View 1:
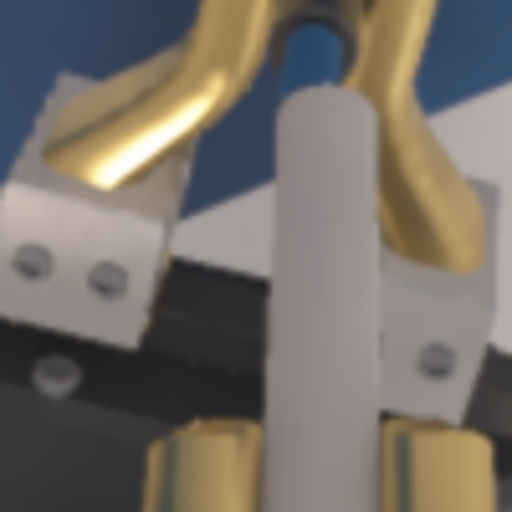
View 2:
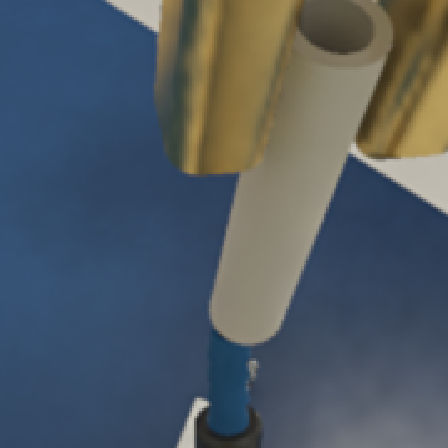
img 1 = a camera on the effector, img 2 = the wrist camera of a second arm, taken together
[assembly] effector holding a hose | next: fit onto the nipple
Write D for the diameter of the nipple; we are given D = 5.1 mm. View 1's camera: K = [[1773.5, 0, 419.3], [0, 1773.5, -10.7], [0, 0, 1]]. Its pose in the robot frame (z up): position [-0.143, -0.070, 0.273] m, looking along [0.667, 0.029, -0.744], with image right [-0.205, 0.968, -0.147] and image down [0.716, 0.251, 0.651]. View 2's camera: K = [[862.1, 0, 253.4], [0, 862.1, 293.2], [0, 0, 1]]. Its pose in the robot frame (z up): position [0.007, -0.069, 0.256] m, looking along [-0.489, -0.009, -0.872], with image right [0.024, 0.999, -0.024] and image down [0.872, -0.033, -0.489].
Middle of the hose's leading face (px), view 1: (327, 116)
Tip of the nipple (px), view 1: (306, 103)
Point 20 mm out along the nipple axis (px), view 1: (292, 200)
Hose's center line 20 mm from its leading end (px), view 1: (324, 318)
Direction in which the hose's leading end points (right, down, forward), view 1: [-0.03, -0.69, 0.73]
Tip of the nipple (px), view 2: (228, 330)
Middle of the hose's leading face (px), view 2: (245, 312)
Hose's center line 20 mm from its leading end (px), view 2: (278, 209)
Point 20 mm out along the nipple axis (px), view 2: (230, 167)
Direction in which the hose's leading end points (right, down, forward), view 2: [-0.15, 0.48, 0.86]
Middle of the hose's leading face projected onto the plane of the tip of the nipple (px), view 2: (245, 329)
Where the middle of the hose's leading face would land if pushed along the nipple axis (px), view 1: (328, 106)

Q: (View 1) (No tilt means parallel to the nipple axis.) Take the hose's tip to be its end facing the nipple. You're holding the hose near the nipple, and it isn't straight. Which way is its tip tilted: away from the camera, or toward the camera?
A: toward

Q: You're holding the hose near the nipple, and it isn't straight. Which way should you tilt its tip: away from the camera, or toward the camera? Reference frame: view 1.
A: away

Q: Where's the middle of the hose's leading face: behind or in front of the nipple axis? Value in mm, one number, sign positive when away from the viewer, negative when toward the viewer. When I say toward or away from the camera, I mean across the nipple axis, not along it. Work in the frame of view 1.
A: 0.0

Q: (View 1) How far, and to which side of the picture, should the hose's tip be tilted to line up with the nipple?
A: 4° to the right

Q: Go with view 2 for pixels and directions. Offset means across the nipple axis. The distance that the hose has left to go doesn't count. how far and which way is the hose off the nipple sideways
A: 1.8 mm right
